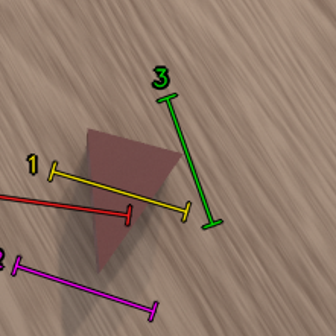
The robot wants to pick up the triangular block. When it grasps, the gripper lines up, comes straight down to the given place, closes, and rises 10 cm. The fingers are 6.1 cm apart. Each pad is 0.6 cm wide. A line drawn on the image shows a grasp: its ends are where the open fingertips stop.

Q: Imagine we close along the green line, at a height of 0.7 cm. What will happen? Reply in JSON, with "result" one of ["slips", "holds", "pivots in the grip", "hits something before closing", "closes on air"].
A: {"result": "closes on air"}
